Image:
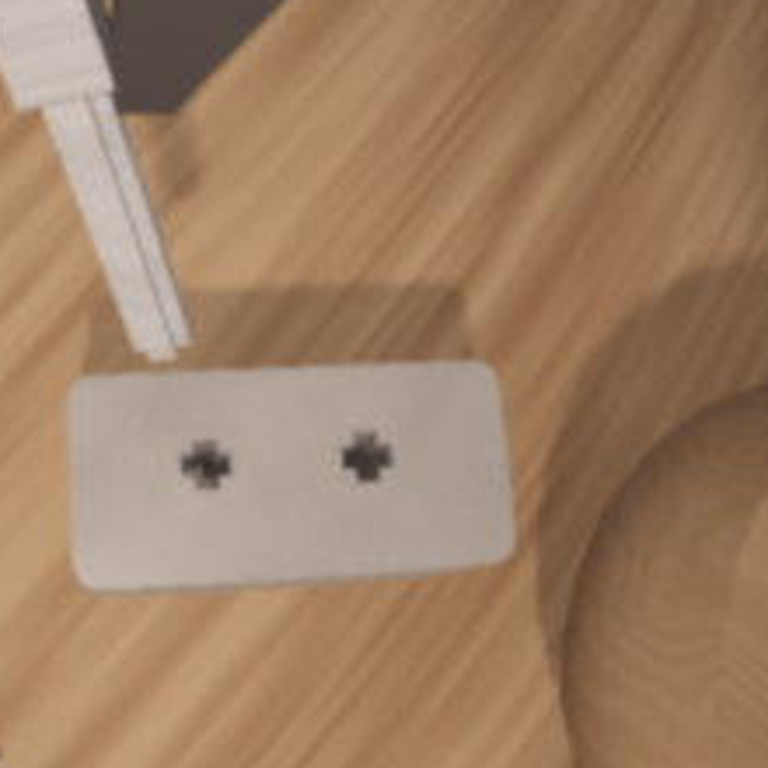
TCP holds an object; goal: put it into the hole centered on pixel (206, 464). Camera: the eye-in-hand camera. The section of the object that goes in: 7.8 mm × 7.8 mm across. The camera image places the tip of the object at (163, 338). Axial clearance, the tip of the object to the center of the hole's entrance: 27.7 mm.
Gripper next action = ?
Swing the object's tail end 15.7° to the right and 25.5° toward the bottom of the picture, pivoting on its tip. Move the object 8.4 mm to the right and 13.1 mm toward the bottom of the picture. Then slide it straight in.
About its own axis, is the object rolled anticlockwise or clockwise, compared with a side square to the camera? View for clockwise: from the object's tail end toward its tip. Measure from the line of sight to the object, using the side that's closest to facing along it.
Clockwise
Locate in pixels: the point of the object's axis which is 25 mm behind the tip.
(116, 204)
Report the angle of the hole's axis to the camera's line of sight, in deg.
11.4
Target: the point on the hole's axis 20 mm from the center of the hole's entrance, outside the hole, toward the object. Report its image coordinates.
(219, 440)
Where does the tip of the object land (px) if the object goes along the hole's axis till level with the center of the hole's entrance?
(154, 386)
